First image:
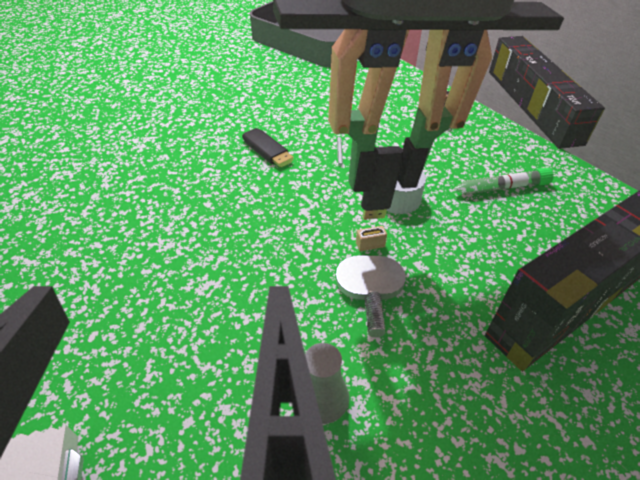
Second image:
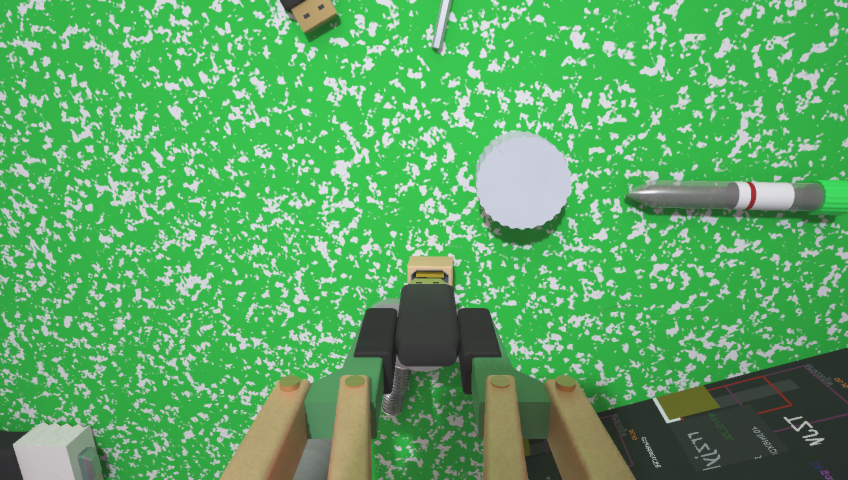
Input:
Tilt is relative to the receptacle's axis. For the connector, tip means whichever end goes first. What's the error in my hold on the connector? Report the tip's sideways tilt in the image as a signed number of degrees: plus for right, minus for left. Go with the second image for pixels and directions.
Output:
-5°
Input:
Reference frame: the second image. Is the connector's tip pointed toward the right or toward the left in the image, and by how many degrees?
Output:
Toward the left, 5°
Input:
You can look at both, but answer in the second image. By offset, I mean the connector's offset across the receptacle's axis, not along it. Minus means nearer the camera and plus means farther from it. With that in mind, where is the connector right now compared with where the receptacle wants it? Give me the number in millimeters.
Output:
-1.8 mm
